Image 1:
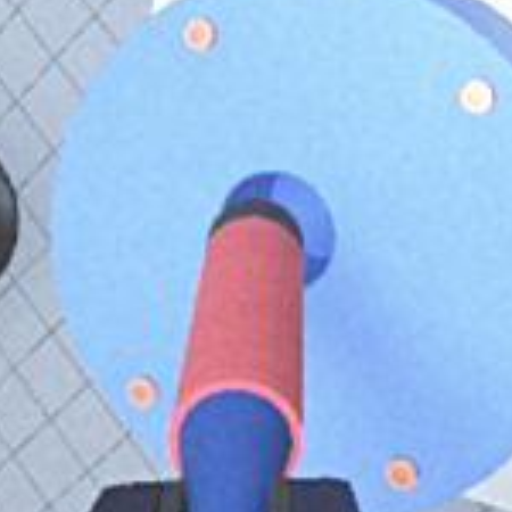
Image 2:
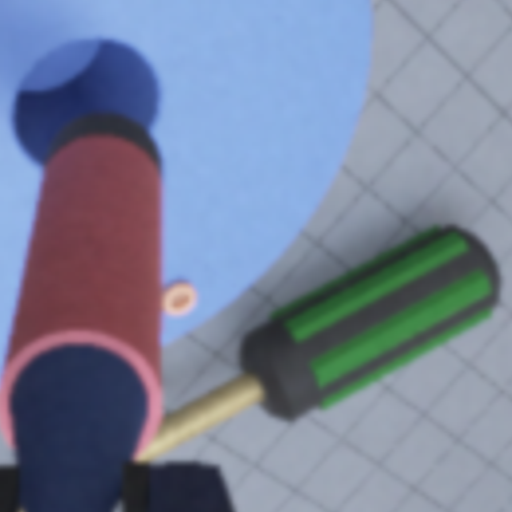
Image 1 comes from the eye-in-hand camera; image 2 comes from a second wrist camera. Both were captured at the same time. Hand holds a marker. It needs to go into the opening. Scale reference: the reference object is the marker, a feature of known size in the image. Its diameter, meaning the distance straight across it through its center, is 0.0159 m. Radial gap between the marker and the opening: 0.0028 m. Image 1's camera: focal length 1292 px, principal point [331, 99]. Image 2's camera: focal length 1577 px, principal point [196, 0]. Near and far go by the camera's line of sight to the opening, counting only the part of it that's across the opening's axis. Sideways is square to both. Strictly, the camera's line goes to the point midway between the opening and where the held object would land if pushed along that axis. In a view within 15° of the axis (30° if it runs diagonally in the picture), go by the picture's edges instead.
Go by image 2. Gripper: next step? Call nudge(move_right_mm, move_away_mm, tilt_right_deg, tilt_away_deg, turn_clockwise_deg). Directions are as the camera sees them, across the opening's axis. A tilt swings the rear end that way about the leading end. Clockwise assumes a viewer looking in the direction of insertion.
nudge(2.1, -0.7, 13, 17, 0)
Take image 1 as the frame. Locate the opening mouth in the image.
[274, 233]
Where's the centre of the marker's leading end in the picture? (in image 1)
[255, 241]
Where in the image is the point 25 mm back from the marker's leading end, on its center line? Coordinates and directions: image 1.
[248, 306]
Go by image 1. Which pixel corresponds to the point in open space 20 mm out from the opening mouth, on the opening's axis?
[230, 259]
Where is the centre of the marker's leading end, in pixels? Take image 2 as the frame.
[104, 165]
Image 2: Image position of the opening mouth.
[88, 109]
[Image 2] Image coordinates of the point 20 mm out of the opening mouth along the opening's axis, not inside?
[131, 178]
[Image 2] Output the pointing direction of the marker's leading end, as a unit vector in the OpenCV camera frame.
[-0.02, -0.27, 0.96]
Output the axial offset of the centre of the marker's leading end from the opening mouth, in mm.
13.1
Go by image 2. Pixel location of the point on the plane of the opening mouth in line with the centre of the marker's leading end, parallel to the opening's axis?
[77, 120]
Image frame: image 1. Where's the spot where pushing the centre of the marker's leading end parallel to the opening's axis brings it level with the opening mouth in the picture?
[282, 225]
